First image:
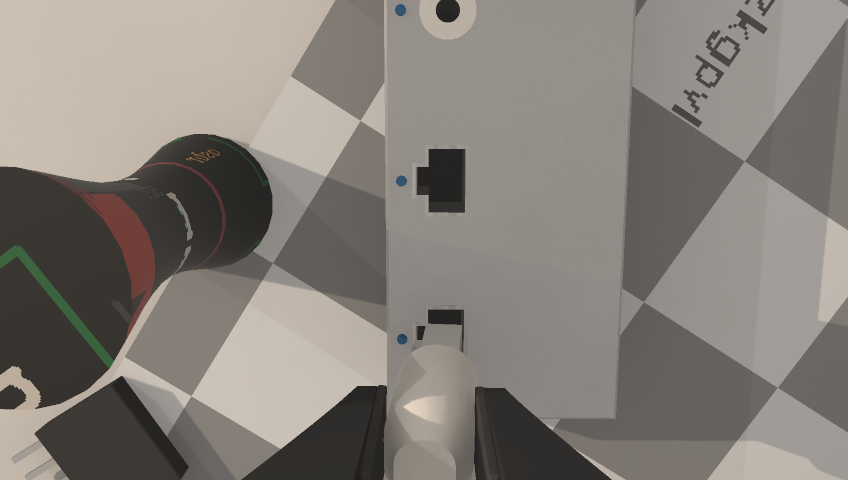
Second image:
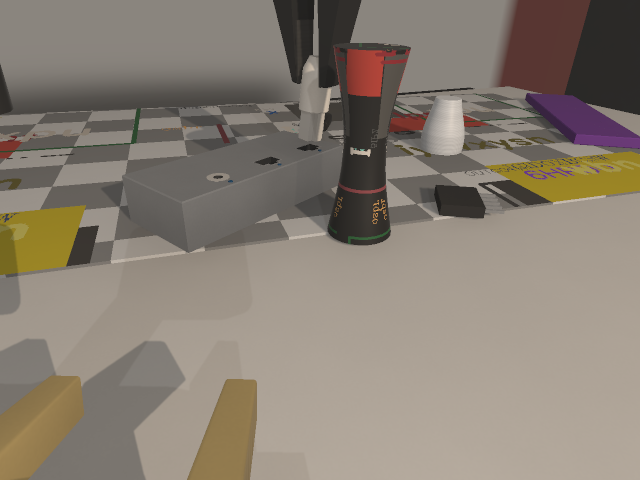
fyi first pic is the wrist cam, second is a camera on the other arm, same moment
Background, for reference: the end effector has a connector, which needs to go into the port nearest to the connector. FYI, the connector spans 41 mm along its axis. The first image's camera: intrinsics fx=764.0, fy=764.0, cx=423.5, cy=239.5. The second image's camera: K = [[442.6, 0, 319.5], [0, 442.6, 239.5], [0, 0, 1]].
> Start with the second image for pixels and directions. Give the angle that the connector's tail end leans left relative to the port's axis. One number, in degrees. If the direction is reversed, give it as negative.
-6
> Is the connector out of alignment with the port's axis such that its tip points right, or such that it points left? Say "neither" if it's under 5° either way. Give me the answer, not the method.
left
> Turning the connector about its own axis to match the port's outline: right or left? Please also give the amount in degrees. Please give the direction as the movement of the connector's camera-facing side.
1° right
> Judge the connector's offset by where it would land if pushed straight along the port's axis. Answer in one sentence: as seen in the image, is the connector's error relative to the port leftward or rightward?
Its error is rightward.
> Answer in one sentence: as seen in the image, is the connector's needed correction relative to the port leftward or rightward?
Its needed correction is leftward.
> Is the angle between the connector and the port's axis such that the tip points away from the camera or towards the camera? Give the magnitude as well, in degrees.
1° towards
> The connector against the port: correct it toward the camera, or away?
toward the camera
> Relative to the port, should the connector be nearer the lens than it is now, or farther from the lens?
Nearer
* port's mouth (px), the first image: (445, 339)
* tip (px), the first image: (443, 352)
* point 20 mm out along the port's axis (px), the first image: (447, 376)
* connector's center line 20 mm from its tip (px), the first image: (435, 402)
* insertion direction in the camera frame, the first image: [0.01, -0.18, 0.98]
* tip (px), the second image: (310, 138)
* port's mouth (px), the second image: (307, 147)
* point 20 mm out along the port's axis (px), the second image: (308, 109)
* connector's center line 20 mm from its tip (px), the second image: (314, 100)
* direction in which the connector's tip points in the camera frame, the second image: [-0.13, 0.88, 0.47]
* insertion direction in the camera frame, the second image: [-0.02, 0.88, 0.48]
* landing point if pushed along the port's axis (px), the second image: (309, 147)
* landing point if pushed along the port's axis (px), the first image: (443, 345)
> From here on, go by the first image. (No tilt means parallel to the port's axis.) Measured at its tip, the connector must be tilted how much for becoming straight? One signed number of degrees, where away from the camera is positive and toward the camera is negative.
+4°
